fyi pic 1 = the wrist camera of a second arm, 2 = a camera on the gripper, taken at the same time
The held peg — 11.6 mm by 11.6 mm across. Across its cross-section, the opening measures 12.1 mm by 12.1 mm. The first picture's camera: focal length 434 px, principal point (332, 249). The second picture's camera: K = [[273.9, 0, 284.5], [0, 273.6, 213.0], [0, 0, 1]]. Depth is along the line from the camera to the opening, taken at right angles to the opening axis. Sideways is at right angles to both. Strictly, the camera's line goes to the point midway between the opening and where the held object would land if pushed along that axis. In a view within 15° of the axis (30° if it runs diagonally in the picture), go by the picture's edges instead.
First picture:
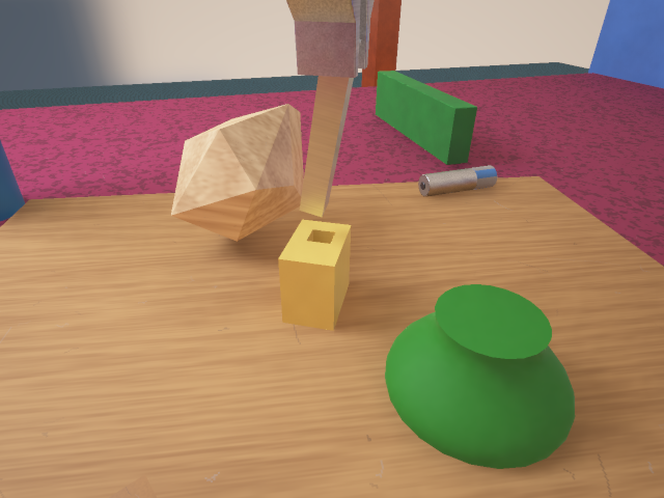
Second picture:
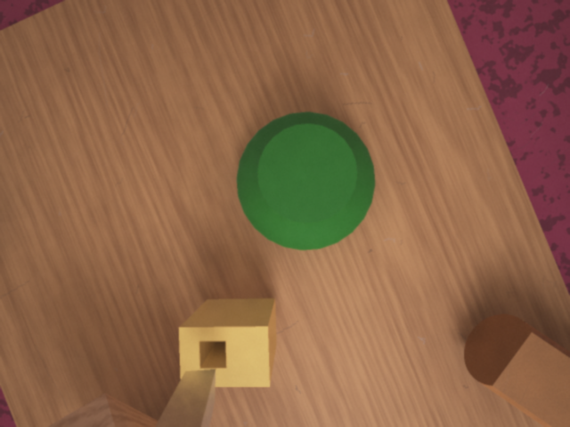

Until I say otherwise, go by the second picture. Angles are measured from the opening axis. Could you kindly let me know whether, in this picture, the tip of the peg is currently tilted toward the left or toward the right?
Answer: The tip is tilted toward the left.

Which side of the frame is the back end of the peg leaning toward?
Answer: Right

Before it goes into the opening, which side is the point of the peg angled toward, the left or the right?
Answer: It's angled toward the left.

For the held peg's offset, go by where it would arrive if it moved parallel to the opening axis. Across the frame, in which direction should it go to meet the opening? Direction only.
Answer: left

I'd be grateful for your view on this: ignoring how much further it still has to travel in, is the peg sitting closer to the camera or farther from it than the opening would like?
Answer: farther

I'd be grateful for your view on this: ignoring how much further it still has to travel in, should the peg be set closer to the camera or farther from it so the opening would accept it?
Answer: closer

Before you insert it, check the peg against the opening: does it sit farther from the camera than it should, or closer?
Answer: Farther

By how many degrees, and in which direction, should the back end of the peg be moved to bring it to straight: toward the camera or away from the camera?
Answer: 16°, away from the camera
